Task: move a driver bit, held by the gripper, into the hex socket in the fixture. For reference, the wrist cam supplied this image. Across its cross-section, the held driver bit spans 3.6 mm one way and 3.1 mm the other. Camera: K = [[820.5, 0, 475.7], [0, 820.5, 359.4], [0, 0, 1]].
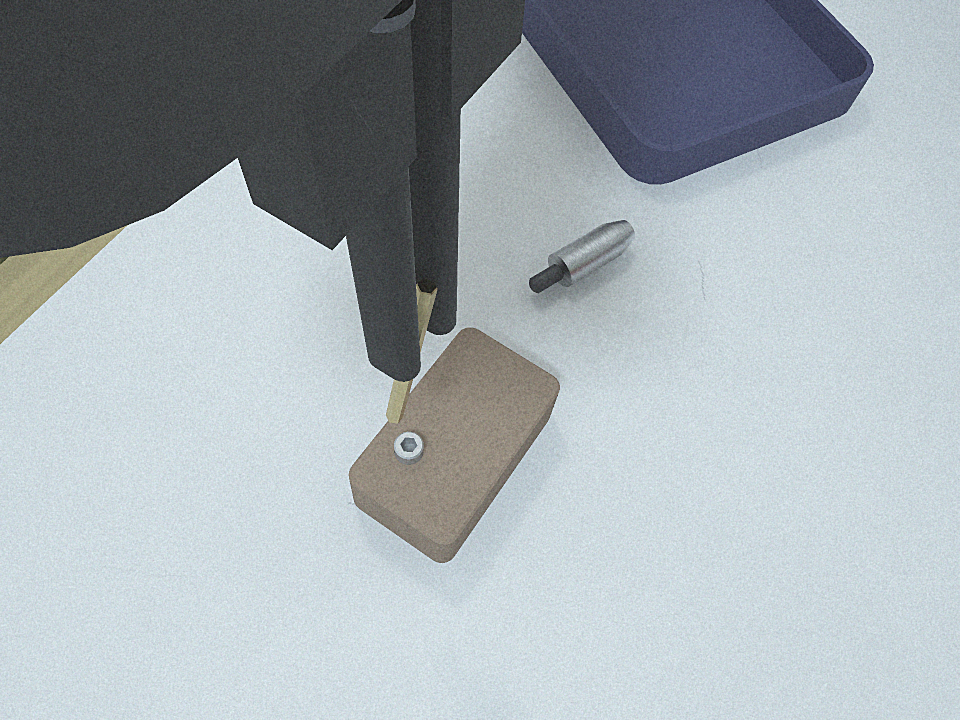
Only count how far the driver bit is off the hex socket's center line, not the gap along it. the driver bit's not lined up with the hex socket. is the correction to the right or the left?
to the right
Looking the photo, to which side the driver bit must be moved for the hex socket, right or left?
Right
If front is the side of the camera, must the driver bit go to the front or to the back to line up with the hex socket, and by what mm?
To the back, 10.0 mm.
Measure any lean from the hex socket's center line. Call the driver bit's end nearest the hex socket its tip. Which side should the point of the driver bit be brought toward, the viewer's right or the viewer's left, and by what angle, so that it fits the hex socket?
The viewer's right, 8°
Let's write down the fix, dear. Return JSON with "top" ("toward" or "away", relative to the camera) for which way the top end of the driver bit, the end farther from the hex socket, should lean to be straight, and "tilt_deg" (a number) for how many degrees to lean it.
{"top": "toward", "tilt_deg": 4}
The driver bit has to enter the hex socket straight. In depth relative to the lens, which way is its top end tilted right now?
Away from the lens
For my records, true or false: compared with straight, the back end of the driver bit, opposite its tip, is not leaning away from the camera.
False
